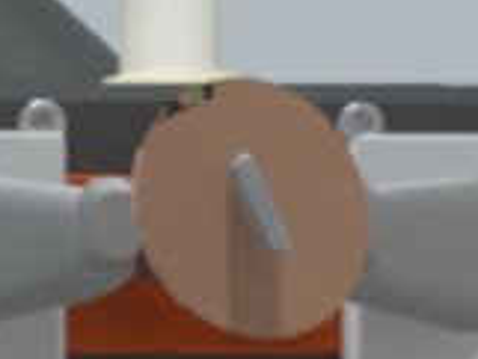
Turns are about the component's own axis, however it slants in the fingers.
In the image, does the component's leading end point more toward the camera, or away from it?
toward
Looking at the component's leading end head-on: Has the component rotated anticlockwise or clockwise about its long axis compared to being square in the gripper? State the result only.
anticlockwise
